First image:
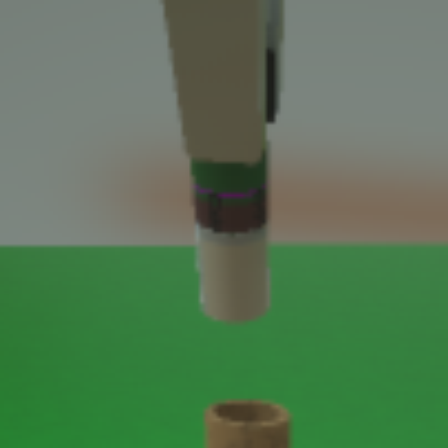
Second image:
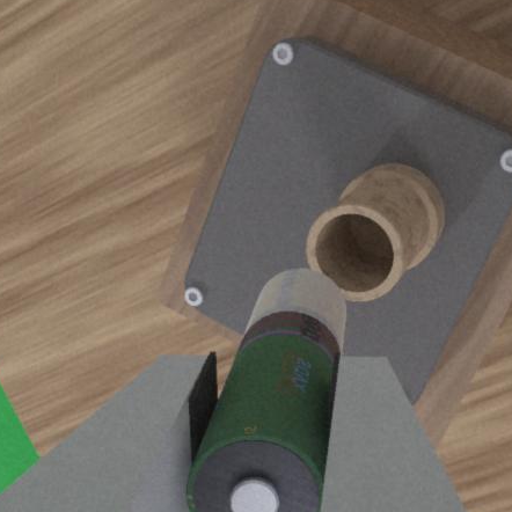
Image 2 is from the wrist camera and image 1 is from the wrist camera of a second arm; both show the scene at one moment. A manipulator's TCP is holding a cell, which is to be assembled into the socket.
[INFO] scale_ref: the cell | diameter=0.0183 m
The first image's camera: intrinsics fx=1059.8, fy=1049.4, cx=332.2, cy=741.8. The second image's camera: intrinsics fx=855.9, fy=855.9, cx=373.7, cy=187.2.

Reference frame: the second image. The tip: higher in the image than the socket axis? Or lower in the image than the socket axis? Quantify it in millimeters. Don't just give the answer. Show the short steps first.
Tip at [301, 310], socket at [354, 253]
Gap along the axis ≈ 27.0 mm
Pushed straight in, it lands at [342, 269]
Its miss has a component of 17.6 px toward the bottom of the picture
Scale that way ≈ 4.11 px/mm
Offset = 17.6 / 4.11 = 4.3 mm
Answer: Lower, 4.3 mm

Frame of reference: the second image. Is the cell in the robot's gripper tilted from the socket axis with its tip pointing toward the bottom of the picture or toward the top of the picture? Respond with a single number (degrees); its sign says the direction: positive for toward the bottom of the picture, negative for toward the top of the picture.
-1

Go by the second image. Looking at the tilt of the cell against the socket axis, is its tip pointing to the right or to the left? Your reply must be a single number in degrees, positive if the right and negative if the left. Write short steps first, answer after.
Tip at [301, 310]
50 mm back along its center line: [270, 437]
If it were straight, that would be at [185, 426]
The difference has a component of 80.8 px to the right
At about 6.26 px/mm, that's 80.8 / 6.26 = 12.9 mm
Its tail end leans asin(12.9 / 50) = 15° that way, so its tip points to the left
Answer: -15
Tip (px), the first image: [235, 306]
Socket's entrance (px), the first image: [248, 412]
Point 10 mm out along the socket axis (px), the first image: [248, 375]
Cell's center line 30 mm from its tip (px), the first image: [230, 189]
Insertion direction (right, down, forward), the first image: [-0.06, 0.82, 0.57]
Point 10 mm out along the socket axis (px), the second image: [340, 266]
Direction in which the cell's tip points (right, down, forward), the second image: [0.01, -0.24, 0.97]
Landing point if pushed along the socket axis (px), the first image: [234, 407]
